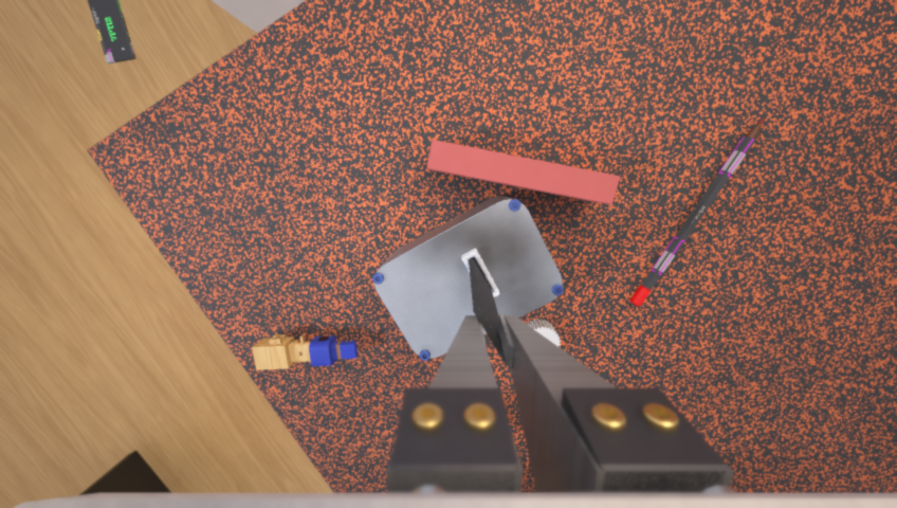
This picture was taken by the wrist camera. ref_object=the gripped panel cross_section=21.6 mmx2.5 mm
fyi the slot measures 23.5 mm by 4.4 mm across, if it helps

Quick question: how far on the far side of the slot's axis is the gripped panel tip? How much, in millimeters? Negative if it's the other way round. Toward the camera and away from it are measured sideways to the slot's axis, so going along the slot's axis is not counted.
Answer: -1

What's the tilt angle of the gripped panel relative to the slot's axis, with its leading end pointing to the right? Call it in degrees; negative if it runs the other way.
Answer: 0

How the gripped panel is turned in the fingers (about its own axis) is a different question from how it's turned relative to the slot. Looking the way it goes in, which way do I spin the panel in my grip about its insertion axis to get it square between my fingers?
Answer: Clockwise

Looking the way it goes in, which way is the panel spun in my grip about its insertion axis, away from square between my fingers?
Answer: Counterclockwise
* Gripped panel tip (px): [480, 276]
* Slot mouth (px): [481, 276]
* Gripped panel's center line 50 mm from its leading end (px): [487, 309]
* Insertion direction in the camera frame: [0.04, -0.21, 0.98]
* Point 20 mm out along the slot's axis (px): [483, 287]
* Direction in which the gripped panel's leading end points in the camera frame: [0.04, -0.21, 0.98]
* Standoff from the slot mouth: 1 mm
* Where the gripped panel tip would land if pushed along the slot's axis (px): [480, 275]
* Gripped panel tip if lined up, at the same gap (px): [481, 277]
